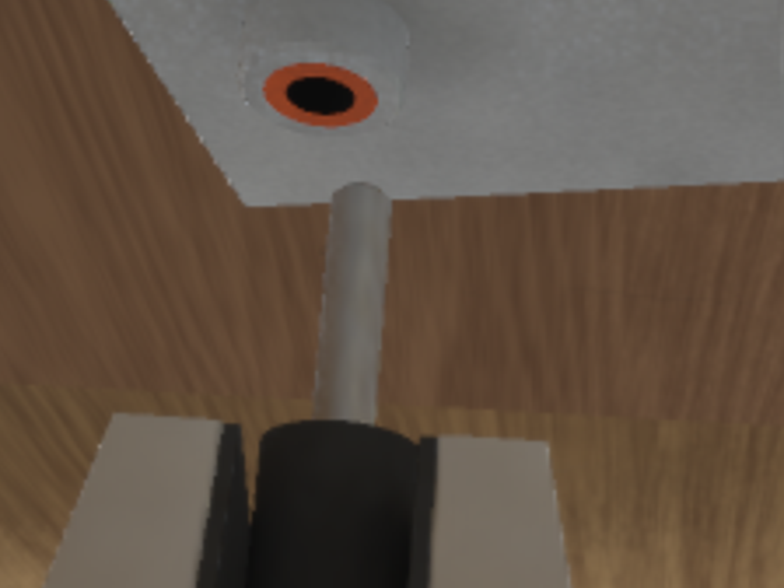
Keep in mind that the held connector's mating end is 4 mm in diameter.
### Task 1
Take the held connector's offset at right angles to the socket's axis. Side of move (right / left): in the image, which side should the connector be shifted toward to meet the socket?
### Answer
Left
